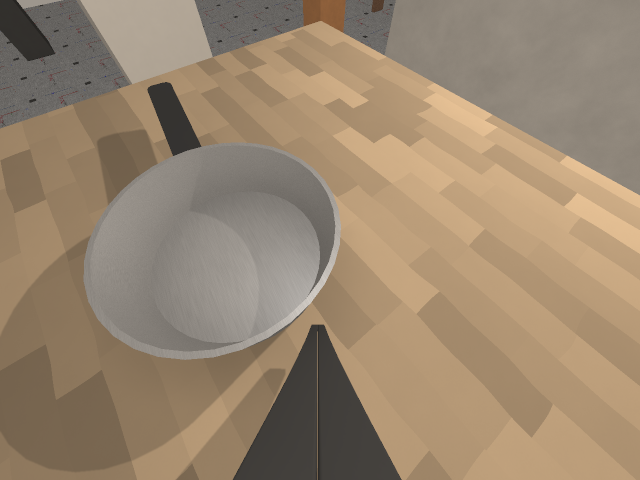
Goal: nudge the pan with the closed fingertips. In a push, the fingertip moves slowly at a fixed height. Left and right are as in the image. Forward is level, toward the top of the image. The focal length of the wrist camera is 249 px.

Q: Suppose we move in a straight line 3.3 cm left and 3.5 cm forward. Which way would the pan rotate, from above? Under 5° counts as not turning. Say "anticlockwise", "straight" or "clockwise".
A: straight
